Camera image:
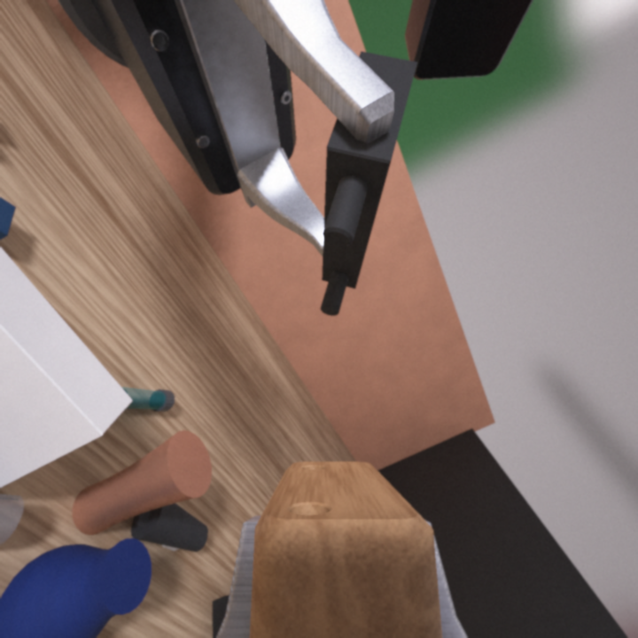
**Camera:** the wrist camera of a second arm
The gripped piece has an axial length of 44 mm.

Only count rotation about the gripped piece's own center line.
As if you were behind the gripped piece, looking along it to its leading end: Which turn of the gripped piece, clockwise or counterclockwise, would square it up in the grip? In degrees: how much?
0°
